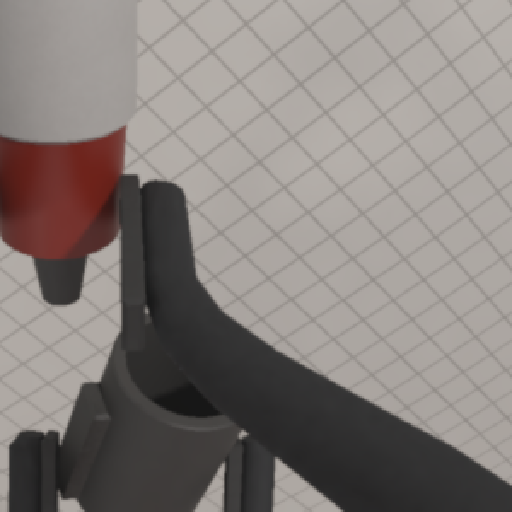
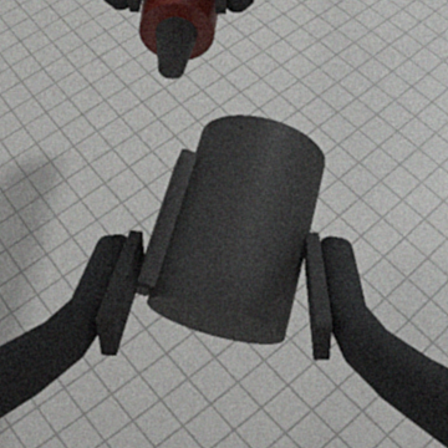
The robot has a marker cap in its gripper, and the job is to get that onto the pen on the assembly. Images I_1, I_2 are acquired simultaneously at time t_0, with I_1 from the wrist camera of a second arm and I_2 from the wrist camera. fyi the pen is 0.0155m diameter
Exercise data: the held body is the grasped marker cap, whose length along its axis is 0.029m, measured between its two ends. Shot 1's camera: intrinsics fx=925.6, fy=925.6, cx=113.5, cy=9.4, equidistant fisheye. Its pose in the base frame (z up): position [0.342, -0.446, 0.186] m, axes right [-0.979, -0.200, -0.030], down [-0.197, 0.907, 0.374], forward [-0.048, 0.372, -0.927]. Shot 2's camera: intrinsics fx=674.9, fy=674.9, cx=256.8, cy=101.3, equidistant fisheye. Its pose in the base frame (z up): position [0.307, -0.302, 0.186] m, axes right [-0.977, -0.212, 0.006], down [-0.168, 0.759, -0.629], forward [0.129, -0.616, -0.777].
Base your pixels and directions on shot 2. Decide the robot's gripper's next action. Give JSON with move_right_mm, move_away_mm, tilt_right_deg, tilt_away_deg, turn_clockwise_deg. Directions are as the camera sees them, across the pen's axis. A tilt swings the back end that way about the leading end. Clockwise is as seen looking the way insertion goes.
{"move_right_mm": -16.3, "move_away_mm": -2.6, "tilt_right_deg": 12, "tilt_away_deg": -12, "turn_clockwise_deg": 0}
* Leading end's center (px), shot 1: (189, 365)
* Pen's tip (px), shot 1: (61, 295)
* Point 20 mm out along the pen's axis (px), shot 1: (65, 417)
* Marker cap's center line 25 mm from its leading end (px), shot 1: (142, 465)
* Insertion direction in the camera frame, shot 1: [0.00, -0.95, -0.30]
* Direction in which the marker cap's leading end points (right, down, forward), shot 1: [0.22, -0.85, -0.47]
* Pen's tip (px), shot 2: (171, 69)
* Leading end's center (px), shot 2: (263, 149)
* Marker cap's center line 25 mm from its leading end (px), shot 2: (222, 294)
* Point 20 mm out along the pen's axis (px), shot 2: (158, 160)
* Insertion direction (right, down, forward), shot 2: [0.01, -0.72, 0.69]
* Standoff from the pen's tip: 14.1 mm
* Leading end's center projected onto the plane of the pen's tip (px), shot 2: (263, 87)
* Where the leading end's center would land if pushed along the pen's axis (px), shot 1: (193, 278)

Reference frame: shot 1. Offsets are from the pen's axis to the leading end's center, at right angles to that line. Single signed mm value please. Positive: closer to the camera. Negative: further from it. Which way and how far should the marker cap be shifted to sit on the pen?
3.9

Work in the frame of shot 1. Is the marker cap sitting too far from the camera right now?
Yes

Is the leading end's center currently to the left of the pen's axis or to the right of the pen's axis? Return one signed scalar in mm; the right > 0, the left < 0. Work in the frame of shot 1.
+16.0

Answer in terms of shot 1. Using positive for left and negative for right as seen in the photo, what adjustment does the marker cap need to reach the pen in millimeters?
+16.0 mm
